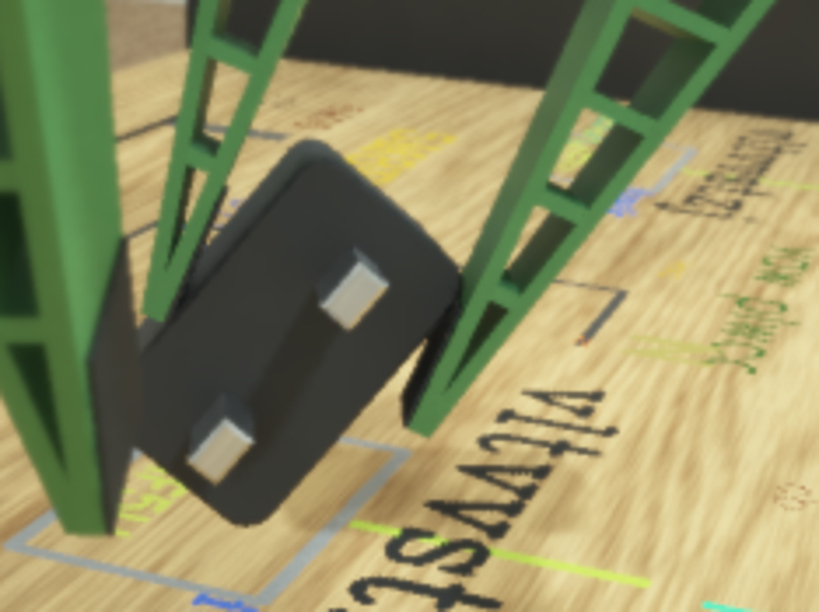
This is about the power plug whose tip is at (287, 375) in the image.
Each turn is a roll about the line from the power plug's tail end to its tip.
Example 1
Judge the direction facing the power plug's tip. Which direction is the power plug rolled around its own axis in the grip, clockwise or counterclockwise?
Clockwise

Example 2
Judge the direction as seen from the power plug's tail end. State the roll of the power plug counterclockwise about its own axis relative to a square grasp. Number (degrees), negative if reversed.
16.5

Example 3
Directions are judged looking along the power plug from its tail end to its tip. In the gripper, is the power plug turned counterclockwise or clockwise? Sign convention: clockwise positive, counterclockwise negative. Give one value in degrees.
-16.5

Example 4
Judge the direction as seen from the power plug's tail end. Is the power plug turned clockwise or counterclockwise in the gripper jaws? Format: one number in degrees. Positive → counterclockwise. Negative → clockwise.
16.5
